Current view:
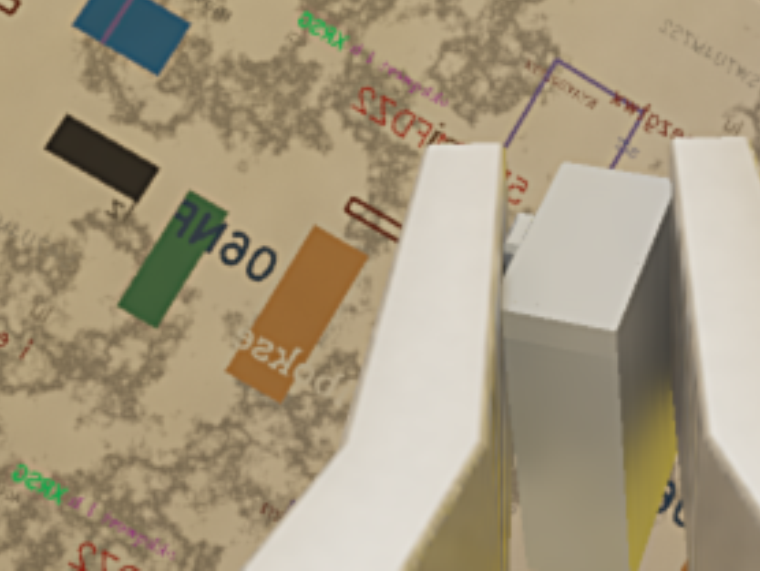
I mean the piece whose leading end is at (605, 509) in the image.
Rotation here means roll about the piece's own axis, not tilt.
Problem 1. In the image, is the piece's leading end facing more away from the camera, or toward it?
Away
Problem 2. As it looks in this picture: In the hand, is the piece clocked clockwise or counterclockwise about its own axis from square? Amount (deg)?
Clockwise, 18.5°
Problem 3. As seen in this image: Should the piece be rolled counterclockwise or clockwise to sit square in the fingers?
Counterclockwise
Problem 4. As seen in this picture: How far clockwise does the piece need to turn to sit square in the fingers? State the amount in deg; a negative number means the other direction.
-18.5
